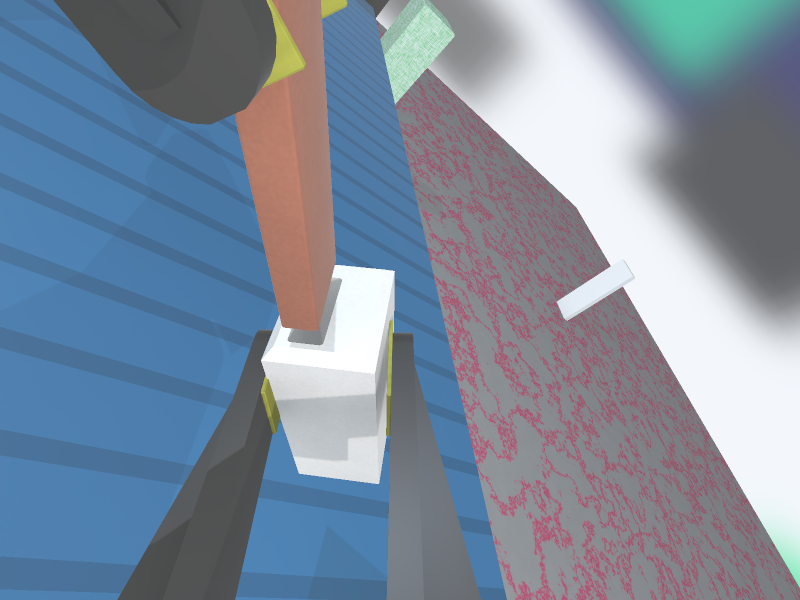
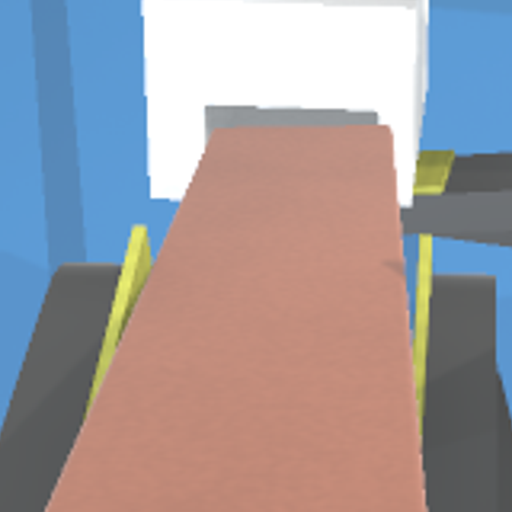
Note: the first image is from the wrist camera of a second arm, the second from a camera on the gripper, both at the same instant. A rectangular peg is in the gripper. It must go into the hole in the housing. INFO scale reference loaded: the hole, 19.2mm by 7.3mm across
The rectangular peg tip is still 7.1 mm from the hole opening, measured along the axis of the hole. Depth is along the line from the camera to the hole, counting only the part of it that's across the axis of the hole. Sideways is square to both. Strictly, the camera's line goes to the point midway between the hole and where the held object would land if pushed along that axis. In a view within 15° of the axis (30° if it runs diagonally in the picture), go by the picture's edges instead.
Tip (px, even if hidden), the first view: (310, 292)
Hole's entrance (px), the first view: (316, 308)
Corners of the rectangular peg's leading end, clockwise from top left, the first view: (305, 257), (334, 261), (316, 330), (284, 327)
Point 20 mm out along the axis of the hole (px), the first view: (304, 233)
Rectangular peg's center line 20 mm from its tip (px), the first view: (300, 214)
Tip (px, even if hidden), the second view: (303, 157)
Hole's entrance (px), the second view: (291, 139)
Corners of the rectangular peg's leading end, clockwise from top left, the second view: (216, 130), (388, 128), (389, 183), (219, 186)
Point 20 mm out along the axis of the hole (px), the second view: (267, 196)
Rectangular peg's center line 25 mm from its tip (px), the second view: (293, 222)
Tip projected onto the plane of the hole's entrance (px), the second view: (310, 138)
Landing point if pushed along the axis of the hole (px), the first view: (314, 315)
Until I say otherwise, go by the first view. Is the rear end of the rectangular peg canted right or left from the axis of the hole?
Right
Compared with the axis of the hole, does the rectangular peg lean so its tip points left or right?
Left
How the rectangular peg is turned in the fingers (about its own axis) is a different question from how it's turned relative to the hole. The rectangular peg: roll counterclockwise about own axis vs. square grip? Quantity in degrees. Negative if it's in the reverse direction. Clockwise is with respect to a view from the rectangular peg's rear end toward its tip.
2
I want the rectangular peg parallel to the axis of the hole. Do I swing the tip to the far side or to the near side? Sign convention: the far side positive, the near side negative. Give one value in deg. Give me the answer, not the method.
-5
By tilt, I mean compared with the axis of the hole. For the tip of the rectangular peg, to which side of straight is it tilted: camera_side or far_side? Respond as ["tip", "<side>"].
["tip", "far_side"]
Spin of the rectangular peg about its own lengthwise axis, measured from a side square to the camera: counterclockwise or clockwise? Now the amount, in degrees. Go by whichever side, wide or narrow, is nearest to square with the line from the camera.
18° clockwise
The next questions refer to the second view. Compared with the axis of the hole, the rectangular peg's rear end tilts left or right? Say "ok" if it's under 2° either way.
Right
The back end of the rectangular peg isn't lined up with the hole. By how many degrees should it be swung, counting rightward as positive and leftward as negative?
-3°
